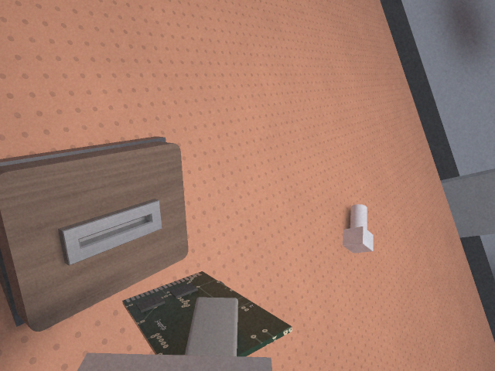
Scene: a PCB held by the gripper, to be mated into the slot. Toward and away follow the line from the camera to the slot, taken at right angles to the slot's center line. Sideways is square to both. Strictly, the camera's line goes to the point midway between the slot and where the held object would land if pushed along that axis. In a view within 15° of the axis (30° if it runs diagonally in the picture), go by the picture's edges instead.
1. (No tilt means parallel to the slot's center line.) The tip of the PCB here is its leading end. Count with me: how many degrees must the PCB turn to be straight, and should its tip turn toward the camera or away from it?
20 degrees, toward the camera.
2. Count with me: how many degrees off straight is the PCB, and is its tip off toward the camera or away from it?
20 degrees, away from the camera.
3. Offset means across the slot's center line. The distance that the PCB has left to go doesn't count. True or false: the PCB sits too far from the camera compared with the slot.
True
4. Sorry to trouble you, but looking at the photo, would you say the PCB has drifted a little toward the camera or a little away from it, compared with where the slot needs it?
away
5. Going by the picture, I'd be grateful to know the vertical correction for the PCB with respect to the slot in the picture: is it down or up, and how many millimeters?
Up, 13.7 mm
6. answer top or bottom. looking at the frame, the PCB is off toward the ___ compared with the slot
bottom
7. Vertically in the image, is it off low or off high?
Low
